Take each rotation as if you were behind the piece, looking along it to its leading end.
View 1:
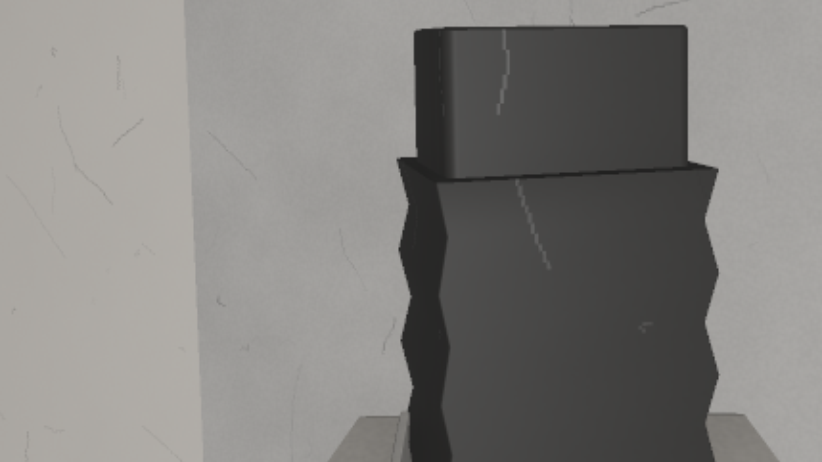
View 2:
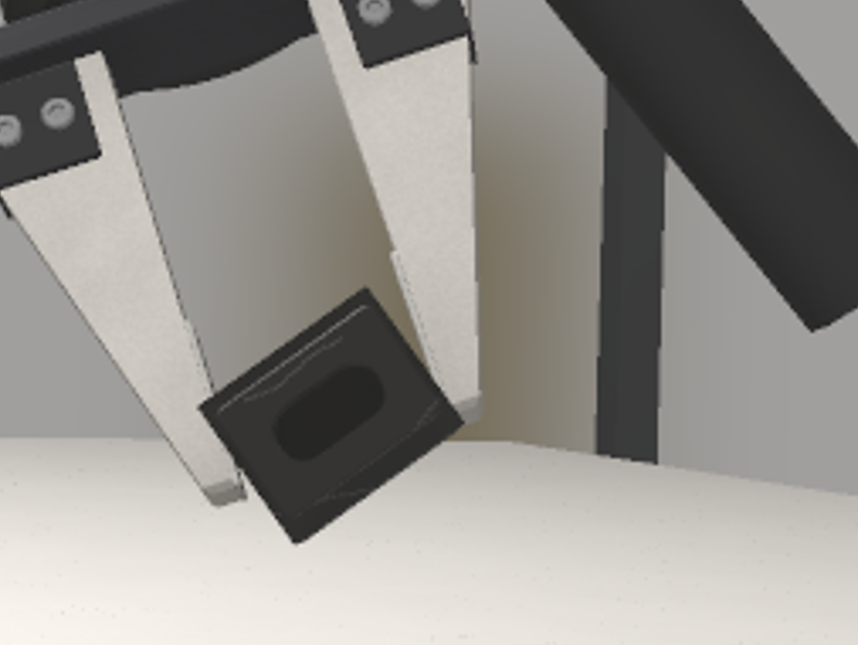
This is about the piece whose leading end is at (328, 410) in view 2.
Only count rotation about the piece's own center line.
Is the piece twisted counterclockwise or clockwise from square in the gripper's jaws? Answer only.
Clockwise

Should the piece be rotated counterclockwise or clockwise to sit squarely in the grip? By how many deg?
17 degrees counterclockwise
